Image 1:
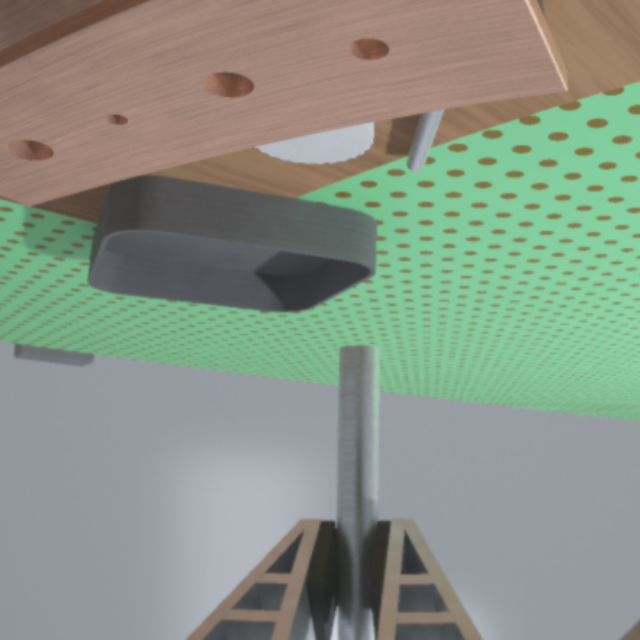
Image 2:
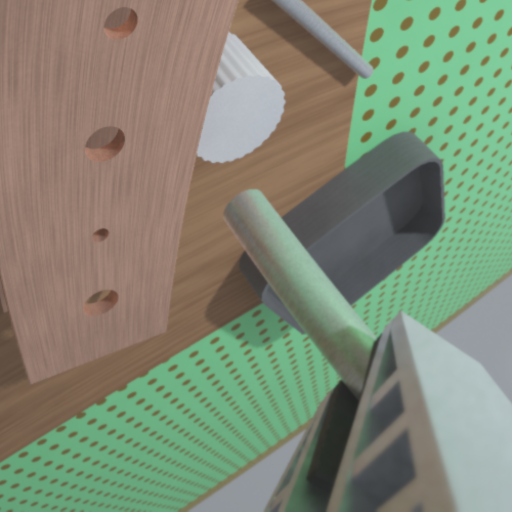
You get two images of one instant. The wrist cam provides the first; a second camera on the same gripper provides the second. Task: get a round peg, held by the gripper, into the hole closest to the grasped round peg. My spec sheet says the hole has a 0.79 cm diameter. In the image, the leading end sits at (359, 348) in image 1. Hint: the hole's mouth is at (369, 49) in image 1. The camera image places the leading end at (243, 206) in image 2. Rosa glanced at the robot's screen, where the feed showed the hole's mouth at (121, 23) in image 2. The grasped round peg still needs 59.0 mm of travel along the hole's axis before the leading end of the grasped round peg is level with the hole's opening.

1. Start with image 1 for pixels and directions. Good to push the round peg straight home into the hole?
Yes. It's lined up and straight, so push it straight in.
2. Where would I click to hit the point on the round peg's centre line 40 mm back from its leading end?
(357, 585)
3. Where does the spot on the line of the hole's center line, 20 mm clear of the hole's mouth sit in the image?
(364, 139)
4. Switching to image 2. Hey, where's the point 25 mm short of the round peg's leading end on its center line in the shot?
(341, 337)
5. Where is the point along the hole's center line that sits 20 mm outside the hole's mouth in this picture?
(149, 70)
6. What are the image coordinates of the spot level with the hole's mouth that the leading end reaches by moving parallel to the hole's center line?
(122, 22)
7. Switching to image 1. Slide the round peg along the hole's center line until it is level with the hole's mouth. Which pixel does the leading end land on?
(371, 49)
